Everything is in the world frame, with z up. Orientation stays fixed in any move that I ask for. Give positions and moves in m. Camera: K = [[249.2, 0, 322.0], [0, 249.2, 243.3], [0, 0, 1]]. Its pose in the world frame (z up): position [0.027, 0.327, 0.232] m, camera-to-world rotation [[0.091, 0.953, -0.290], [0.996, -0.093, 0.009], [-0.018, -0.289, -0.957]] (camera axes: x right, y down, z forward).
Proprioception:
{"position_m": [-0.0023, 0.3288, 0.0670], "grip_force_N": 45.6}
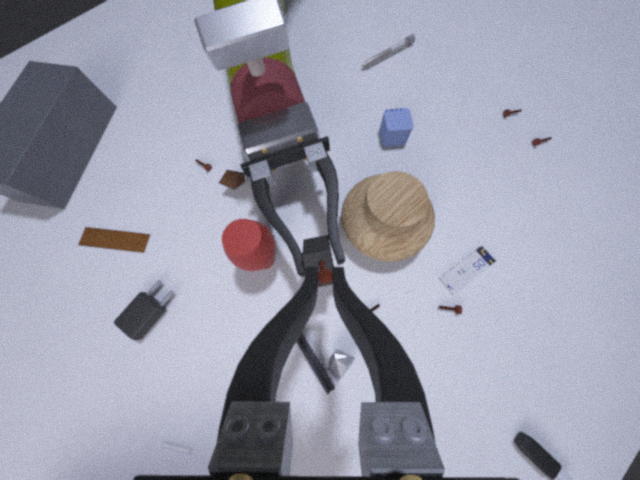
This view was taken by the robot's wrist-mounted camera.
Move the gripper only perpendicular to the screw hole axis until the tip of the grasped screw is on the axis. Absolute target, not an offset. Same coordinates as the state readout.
[0.0023, 0.3286, 0.0634]
